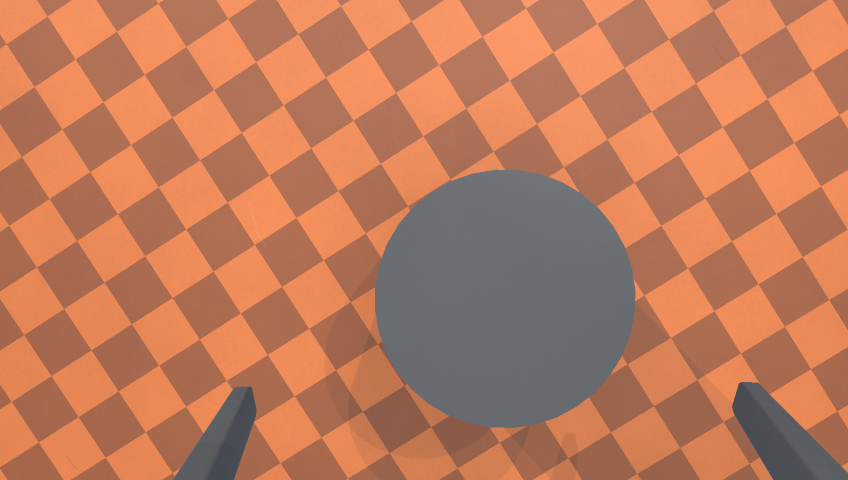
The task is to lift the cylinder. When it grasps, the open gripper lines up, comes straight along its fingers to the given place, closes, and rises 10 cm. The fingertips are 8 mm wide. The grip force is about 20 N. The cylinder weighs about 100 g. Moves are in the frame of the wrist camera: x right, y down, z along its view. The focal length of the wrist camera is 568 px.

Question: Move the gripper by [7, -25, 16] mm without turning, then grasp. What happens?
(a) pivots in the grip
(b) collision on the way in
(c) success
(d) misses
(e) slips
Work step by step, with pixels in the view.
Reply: Open fingertips: [309, 263] and [728, 258]
Their height above the table: 43 mm
Way in: clear.
The fingers overlap it by 12 mm from their tips.
Width at the pads: 51 mm
Once gripped, the pads press on it head-on.
Weight: about 100 g
Center of mass: [491, 283]
The pads can hold that.
Answer: c

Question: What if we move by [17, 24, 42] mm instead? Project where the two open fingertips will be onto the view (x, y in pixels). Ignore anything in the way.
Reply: [364, 445] and [709, 443]

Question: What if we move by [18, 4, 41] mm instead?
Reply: [371, 370] and [720, 367]

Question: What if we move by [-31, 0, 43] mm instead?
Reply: [183, 353] and [525, 350]

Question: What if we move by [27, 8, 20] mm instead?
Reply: [403, 407] and [809, 404]

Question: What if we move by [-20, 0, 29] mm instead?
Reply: [207, 365] and [584, 361]

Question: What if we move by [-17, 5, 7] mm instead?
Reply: [181, 412] and [631, 408]

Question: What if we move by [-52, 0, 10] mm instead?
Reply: [15, 385] and [450, 381]
